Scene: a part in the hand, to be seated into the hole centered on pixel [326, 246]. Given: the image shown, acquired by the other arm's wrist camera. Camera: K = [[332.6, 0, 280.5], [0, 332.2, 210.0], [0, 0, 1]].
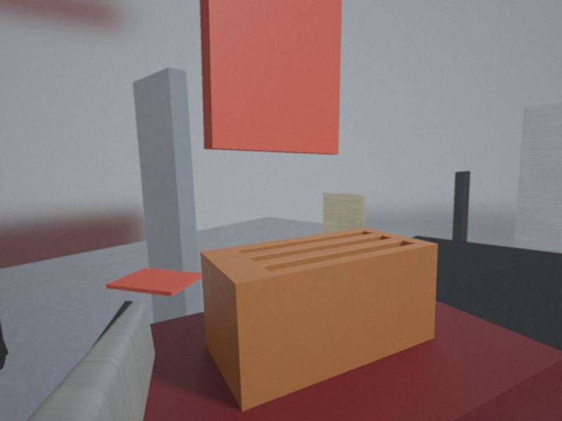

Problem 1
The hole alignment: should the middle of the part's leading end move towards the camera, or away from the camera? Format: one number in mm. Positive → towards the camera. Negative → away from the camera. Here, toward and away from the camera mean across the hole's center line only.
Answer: -7
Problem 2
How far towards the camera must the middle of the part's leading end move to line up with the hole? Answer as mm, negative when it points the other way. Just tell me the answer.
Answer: -7
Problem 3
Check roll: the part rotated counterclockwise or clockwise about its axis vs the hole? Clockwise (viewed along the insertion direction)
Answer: Counterclockwise
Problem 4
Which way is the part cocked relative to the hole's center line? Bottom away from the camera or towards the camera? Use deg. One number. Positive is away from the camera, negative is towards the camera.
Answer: -1
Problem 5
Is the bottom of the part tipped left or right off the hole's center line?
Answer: Left
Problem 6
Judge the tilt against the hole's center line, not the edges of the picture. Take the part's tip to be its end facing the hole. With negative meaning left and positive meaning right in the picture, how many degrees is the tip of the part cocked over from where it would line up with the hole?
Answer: -2°
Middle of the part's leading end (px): [282, 152]
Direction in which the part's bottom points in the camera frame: [0.00, 0.99, 0.13]
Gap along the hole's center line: 39 mm
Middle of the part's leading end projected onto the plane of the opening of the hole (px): [285, 251]
